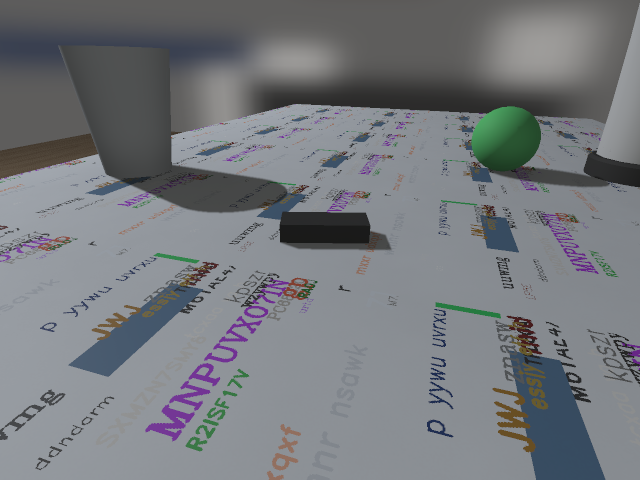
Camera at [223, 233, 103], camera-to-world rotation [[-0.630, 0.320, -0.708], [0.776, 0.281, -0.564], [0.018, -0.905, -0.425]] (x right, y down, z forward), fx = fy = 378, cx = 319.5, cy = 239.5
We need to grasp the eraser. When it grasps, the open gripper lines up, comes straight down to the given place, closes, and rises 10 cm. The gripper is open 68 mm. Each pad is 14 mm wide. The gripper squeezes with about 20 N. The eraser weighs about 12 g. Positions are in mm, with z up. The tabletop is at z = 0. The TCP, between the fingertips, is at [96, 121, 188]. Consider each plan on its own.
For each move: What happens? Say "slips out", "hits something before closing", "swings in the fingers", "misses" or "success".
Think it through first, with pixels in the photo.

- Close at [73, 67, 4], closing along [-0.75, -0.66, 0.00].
Open fingertips: [268, 213] and [257, 257]
Their height above the table: 4 mm
Way in: clear.
Between the pads: nothing. They close 4 mm to the side of it.
Answer: misses

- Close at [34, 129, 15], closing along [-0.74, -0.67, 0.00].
Open fingertips: [370, 204] and [392, 248]
Their height above the table: 15 mm
Way in: clear.
Between the pads: nothing. They close 3 mm short of it.
Answer: misses
